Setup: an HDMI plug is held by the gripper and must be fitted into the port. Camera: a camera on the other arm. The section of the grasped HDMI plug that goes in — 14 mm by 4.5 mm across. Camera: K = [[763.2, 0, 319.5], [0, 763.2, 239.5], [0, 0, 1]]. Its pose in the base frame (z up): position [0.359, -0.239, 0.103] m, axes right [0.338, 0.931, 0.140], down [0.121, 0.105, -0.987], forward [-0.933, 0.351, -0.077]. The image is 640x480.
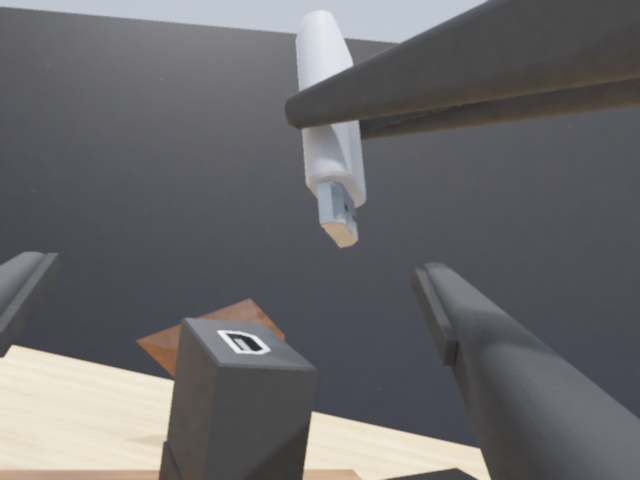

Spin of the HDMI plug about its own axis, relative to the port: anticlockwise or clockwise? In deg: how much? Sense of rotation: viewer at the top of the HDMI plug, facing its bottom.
clockwise, 38 degrees

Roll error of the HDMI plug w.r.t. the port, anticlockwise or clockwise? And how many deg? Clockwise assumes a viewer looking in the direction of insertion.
clockwise, 38 degrees

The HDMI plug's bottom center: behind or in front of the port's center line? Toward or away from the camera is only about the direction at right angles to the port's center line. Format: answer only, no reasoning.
behind

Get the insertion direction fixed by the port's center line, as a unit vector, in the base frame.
[0.00, 0.00, -1.00]

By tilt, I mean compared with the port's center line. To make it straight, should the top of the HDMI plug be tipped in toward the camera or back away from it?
It should be tipped 26 degrees in toward the camera.

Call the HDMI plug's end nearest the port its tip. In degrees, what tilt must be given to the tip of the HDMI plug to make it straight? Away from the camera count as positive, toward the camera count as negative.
+26°

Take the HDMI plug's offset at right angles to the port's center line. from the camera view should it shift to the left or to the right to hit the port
to the left

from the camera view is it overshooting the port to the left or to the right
to the right

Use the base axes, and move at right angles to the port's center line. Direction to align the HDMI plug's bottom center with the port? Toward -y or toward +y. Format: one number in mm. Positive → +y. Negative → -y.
-16.5

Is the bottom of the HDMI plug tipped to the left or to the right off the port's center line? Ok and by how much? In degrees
right, 11 degrees

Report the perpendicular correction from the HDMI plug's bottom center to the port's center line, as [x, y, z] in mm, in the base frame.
[-0.6, -16.5, 0.0]

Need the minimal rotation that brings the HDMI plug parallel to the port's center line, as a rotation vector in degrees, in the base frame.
[-2, 28, 0]
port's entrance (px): (244, 342)
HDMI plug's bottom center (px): (341, 235)
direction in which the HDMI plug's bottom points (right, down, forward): [0.07, 0.93, -0.36]
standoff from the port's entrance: 22.9 mm
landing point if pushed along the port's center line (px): (324, 347)
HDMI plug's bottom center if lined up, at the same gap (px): (260, 225)
